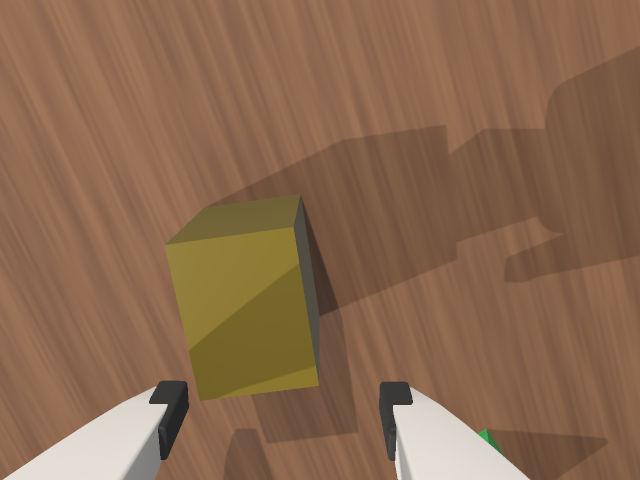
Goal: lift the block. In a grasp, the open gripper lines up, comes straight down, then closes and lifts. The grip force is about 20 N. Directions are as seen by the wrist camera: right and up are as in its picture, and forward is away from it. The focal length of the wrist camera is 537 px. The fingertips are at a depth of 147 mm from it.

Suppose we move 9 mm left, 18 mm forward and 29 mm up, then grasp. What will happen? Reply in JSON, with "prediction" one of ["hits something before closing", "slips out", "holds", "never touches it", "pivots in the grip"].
{"prediction": "holds"}

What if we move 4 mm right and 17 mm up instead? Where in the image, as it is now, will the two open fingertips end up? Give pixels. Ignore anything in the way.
[203, 332] and [394, 333]

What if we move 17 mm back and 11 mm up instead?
[172, 368] and [386, 369]

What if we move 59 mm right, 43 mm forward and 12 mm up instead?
[386, 325] and [534, 325]

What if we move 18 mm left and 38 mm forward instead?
[163, 362] and [314, 363]
